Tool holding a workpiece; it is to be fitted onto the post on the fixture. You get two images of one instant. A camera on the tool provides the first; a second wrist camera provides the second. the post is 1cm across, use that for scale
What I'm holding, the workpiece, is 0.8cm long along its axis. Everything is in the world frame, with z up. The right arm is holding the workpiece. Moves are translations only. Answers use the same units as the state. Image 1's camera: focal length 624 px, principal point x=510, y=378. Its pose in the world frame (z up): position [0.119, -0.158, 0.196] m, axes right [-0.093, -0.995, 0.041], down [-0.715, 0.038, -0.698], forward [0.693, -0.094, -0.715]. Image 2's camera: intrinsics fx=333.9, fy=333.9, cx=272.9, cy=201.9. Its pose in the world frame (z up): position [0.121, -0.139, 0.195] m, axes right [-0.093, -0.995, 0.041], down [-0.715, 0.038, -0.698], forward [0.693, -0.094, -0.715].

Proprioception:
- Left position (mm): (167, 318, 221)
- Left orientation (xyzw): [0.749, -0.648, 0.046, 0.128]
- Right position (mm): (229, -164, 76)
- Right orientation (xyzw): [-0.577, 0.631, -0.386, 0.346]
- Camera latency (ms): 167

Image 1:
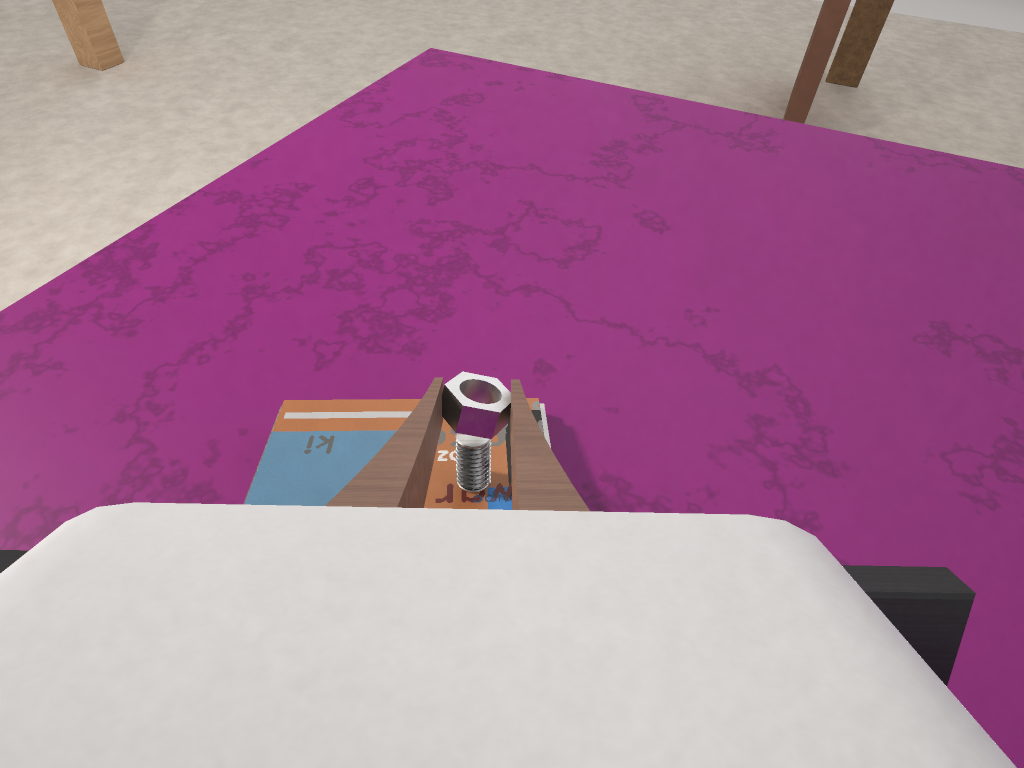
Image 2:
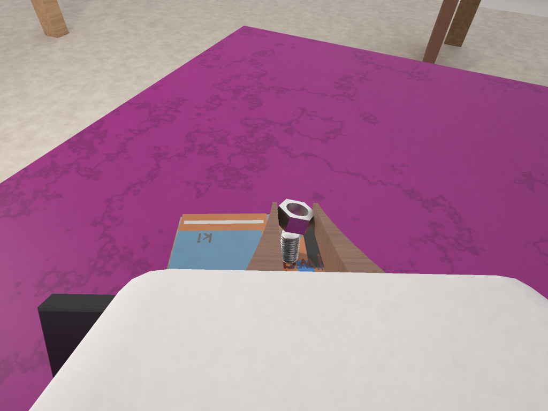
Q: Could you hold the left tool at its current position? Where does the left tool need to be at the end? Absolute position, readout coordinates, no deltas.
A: (167, 318, 221)
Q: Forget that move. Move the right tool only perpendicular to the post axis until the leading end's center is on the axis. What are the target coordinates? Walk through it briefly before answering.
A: Now at (229, -164, 76)
Move by (3, 0, 0)
x: 229 + 3 = 232
y: -164 + 0 = -164
z: 76 + 0 = 76
Final answer: (232, -164, 76)
